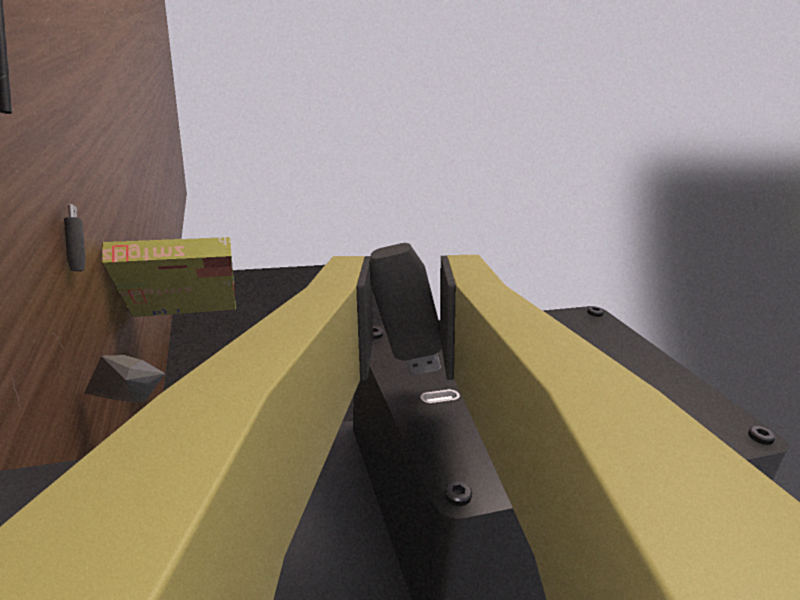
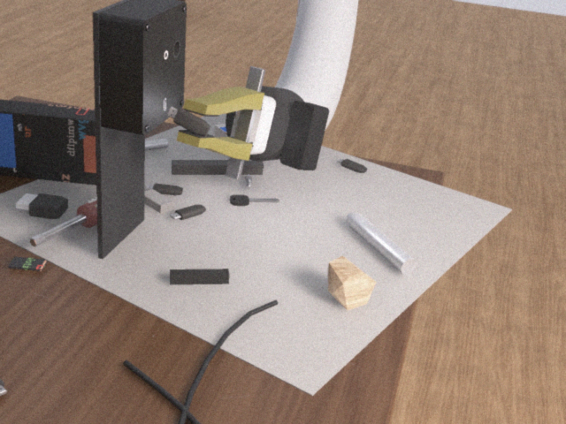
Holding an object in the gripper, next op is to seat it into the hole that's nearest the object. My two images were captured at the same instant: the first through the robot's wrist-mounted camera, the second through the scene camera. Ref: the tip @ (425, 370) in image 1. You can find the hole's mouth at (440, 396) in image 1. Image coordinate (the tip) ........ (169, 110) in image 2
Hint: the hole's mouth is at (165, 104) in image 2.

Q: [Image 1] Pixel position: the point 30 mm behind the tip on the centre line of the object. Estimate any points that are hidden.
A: (396, 270)
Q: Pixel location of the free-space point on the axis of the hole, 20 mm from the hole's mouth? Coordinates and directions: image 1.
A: (447, 326)
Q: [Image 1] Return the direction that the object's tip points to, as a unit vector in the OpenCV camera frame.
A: [0.24, 0.82, 0.52]
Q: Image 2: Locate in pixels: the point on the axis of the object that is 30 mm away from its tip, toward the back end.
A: (202, 128)
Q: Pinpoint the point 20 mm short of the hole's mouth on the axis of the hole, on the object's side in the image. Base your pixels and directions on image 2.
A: (188, 109)
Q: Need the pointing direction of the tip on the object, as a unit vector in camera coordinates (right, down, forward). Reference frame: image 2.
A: [-0.88, -0.47, 0.05]
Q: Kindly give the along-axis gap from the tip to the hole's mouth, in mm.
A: 5.5 mm
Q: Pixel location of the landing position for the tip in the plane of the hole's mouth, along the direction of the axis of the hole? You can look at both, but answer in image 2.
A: (162, 109)
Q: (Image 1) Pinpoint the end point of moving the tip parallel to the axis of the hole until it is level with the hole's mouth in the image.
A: (423, 388)
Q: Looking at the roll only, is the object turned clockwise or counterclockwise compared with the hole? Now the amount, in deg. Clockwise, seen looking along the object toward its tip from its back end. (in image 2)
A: clockwise, 16.8 deg
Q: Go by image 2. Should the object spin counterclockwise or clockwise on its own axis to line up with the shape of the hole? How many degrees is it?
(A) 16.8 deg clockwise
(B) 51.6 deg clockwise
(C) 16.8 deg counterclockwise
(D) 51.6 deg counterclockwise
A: C
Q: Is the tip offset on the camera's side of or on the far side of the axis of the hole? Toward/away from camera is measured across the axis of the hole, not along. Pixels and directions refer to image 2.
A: camera's side
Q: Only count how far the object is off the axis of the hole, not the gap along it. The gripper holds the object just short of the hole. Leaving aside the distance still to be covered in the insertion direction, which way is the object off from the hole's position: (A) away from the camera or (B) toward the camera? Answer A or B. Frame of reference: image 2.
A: B
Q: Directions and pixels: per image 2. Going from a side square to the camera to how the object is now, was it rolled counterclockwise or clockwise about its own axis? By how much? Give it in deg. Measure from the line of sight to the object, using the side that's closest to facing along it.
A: Hard to tell from this view: somewhere between 18.0 deg clockwise and 27.0 deg counterclockwise. A closer look or another angle would help.
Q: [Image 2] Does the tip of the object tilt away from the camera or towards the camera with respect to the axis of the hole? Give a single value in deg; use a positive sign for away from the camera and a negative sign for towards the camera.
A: -8.4
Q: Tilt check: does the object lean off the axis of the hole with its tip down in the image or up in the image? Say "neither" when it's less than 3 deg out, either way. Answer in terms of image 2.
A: up
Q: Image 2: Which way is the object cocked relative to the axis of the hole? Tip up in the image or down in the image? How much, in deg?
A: up, 16.5 deg
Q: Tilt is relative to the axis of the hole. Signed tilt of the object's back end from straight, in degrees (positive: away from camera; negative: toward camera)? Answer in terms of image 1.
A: -8.8°
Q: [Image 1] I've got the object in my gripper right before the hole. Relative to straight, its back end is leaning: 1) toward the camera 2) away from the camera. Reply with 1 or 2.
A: 1
